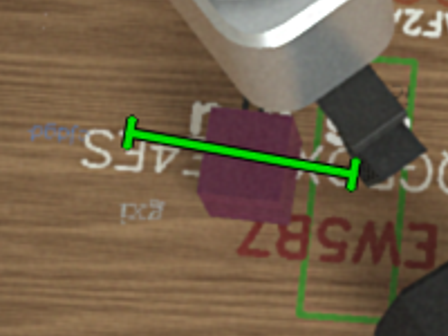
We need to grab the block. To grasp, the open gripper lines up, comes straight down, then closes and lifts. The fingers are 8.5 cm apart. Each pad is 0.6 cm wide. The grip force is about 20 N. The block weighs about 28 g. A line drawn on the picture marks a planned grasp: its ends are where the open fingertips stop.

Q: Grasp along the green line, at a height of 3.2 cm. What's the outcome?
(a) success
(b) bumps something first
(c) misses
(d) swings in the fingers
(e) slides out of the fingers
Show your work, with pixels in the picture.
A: Open fingertips: [129, 132] and [353, 174]
Way in: clear.
Between the pads: nothing. They close 0.3 cm short of it.
Answer: c
